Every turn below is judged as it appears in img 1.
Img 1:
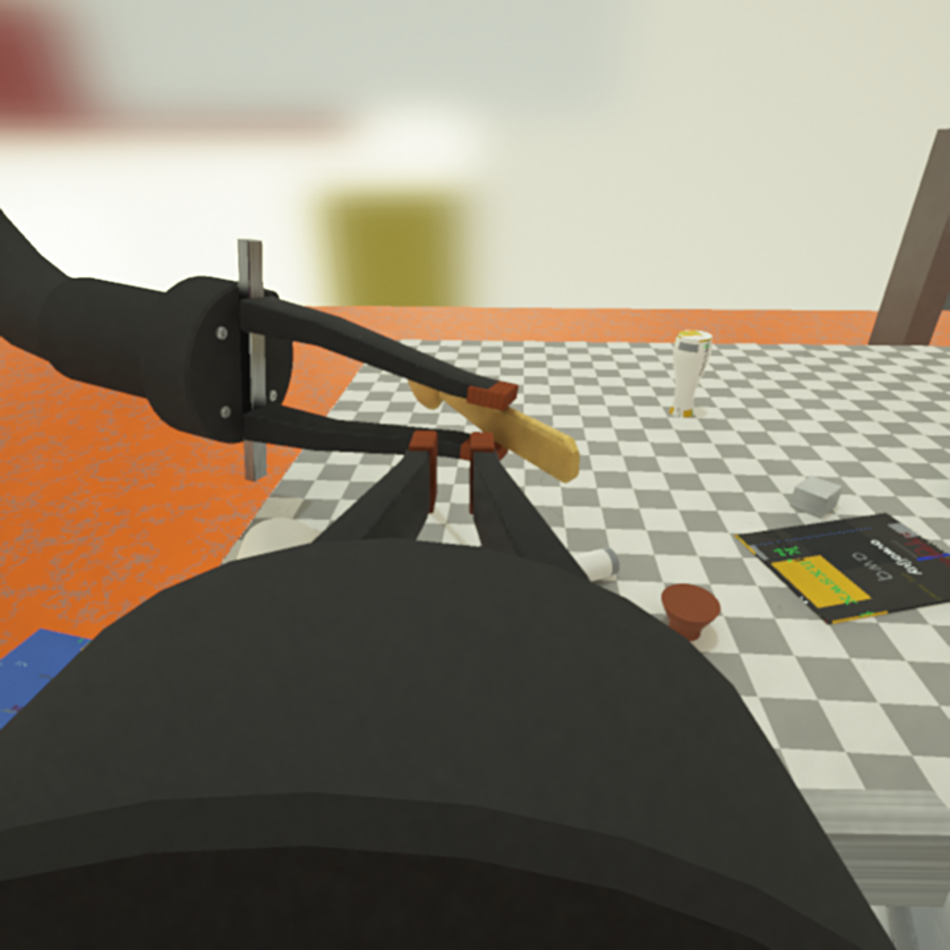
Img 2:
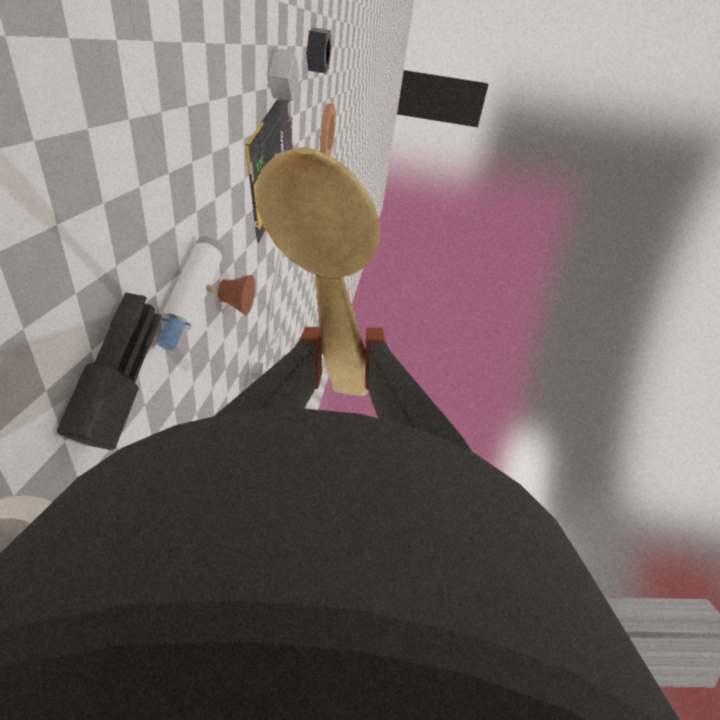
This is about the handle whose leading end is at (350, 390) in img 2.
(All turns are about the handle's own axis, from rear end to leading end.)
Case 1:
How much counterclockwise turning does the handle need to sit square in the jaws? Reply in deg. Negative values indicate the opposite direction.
-9
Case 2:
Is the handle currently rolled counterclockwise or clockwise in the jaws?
counterclockwise
